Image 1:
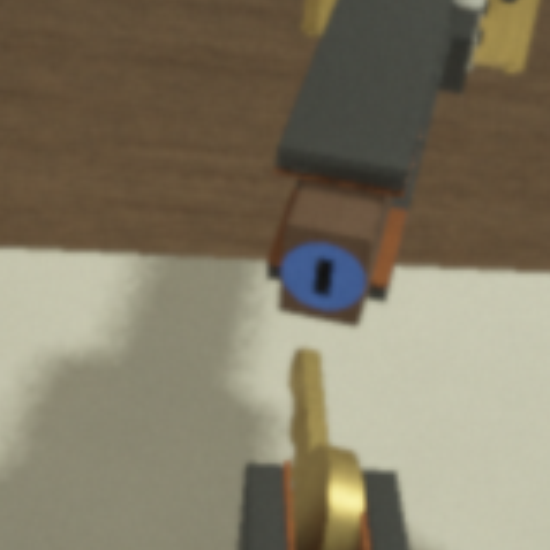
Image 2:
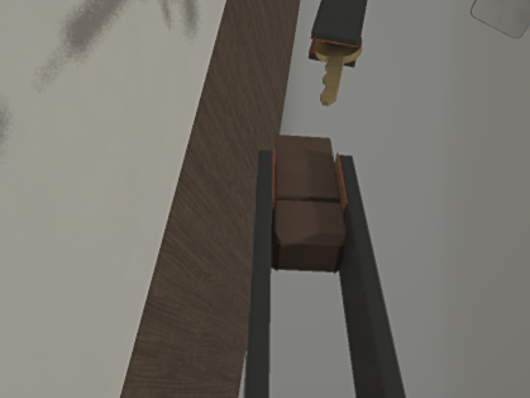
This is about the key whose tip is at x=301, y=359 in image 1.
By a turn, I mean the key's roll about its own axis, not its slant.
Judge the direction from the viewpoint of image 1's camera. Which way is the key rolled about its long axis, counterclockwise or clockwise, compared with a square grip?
clockwise
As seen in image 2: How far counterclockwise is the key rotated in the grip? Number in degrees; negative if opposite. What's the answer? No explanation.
12
